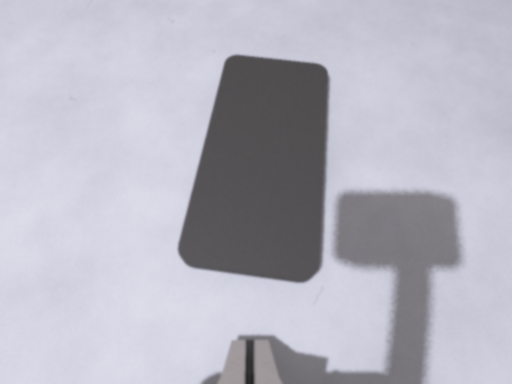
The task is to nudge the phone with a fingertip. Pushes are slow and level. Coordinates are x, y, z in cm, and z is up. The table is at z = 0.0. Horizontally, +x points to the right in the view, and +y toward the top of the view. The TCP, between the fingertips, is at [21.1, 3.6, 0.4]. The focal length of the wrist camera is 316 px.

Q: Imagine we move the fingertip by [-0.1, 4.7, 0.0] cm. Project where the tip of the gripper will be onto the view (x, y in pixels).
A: [248, 237]

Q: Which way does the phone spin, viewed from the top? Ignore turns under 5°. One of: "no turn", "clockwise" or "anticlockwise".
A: no turn
